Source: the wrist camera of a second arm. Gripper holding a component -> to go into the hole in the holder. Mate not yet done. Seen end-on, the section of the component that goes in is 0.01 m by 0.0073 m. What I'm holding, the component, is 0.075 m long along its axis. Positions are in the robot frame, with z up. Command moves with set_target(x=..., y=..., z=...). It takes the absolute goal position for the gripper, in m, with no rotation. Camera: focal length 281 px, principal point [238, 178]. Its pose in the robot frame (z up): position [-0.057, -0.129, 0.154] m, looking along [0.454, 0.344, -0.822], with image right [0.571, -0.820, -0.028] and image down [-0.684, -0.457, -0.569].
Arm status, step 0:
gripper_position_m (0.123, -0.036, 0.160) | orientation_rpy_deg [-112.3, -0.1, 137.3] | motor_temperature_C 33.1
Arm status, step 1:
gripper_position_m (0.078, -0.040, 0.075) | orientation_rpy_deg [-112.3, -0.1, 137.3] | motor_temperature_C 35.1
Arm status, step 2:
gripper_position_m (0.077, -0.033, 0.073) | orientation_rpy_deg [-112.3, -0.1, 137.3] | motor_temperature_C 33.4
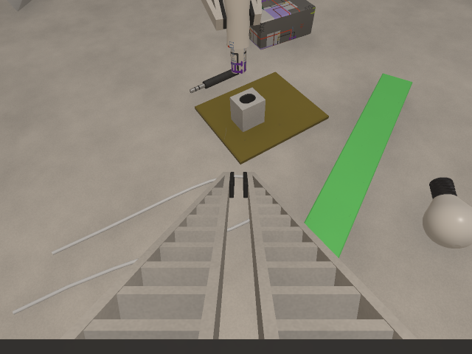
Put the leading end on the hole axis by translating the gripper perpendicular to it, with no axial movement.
set_target(x=0.072, y=-0.044, z=0.073)
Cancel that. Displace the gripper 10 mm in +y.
set_target(x=0.077, y=-0.023, z=0.073)
